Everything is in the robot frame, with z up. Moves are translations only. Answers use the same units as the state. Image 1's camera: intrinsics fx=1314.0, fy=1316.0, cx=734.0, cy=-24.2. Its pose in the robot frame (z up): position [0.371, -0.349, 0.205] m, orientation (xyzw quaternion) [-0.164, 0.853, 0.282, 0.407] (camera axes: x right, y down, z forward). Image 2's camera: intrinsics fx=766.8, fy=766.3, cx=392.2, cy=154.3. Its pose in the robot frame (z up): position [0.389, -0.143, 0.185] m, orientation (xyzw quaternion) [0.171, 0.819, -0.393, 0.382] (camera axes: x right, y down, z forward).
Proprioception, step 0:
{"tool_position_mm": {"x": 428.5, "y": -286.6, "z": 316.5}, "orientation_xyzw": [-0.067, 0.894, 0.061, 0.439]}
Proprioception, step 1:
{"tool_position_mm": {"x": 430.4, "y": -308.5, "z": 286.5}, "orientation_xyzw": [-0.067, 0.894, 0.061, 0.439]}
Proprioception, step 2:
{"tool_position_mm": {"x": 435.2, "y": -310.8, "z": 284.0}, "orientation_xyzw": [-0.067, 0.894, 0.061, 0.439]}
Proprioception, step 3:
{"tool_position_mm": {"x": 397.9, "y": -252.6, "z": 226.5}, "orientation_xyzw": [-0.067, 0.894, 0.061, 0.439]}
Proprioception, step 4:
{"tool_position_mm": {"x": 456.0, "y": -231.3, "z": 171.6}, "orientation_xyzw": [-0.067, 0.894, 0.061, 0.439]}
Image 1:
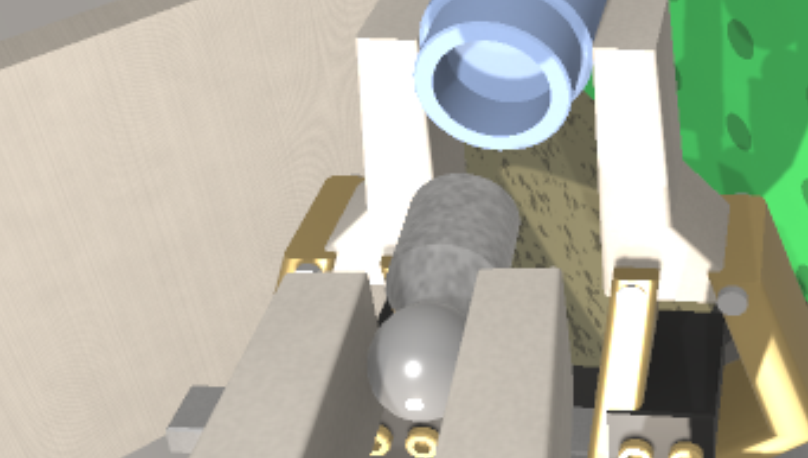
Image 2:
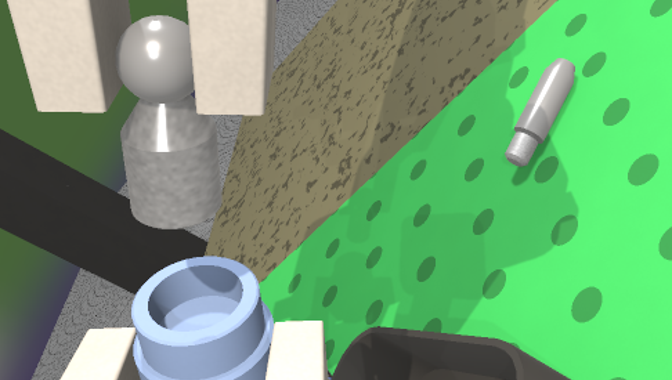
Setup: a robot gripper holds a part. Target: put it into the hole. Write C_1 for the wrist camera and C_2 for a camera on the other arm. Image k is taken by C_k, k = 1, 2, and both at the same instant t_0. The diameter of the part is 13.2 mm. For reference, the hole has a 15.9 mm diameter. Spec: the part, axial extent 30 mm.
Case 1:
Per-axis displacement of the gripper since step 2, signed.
{"x": 20.8, "y": 79.5, "z": -112.4}
